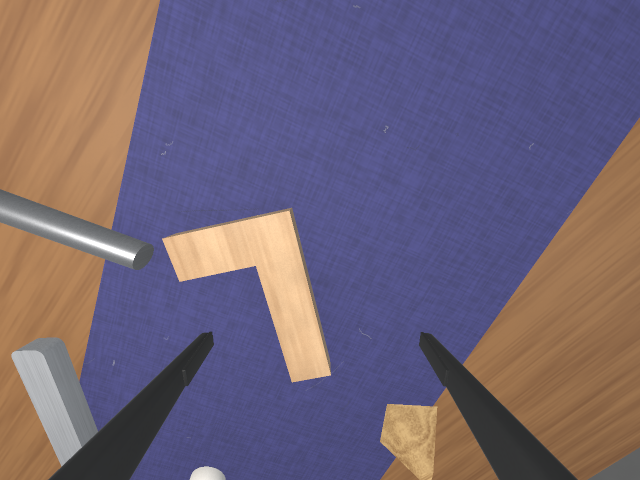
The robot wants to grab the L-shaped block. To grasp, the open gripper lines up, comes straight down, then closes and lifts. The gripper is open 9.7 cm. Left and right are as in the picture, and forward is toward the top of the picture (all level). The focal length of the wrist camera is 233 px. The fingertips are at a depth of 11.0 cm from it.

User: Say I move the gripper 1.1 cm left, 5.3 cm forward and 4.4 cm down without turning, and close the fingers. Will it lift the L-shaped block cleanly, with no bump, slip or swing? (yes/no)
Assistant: no

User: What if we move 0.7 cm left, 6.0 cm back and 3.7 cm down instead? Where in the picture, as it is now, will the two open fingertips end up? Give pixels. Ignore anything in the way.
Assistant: (236, 377) and (377, 377)

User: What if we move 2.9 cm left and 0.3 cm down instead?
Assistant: (156, 334) and (357, 334)

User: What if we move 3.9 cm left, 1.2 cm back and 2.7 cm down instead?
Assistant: (170, 324) and (333, 325)

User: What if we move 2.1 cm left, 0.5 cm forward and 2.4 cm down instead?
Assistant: (193, 302) and (365, 302)

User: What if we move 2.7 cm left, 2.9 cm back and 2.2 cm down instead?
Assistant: (190, 354) and (353, 355)

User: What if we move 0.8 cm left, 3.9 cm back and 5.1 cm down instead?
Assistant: (239, 337) and (373, 337)

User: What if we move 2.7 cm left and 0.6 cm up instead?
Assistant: (145, 347) and (364, 347)
